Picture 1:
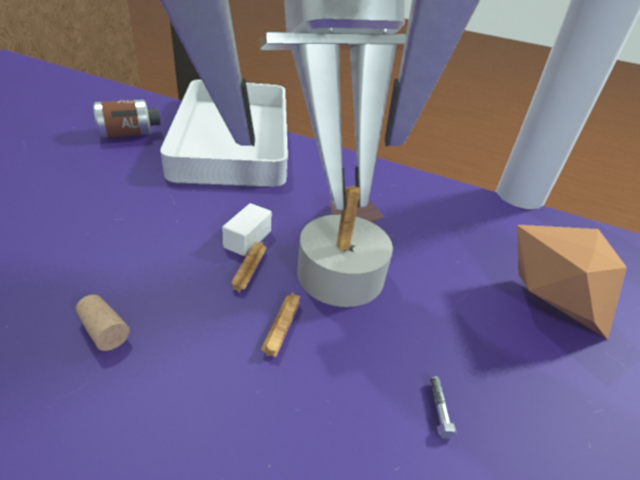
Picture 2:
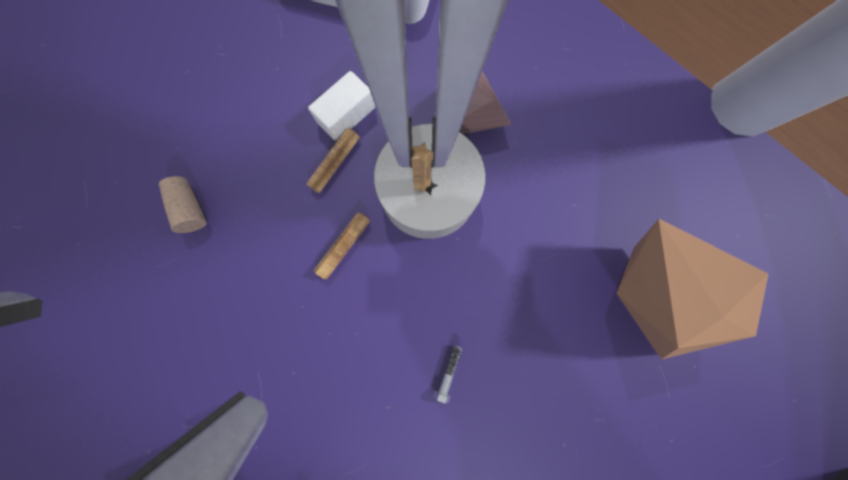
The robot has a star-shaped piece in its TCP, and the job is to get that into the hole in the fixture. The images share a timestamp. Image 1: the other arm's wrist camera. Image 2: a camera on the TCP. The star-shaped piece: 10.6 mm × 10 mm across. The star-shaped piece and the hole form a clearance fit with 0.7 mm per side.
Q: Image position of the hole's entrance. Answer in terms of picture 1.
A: (347, 247)
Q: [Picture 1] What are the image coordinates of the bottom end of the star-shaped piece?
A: (343, 247)
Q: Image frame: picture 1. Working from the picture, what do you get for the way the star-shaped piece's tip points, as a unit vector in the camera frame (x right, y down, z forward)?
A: [-0.10, 0.78, 0.62]
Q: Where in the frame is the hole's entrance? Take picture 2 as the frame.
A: (427, 185)
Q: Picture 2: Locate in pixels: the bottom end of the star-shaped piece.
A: (421, 185)
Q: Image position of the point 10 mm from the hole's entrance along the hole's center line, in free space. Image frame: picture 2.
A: (427, 180)
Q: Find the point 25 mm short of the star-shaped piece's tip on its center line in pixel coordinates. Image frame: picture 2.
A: (421, 171)
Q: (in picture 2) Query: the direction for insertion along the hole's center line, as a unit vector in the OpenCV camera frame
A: [0.00, 0.15, 0.99]
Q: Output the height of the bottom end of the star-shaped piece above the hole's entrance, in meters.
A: 0.0002
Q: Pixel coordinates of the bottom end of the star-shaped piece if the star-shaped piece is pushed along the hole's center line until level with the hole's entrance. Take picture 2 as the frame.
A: (421, 185)
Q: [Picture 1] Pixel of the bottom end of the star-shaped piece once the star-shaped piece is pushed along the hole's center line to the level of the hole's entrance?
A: (343, 247)
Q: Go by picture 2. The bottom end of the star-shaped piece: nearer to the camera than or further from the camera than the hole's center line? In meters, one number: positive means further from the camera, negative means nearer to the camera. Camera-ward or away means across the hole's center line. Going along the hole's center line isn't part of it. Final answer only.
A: -0.0002
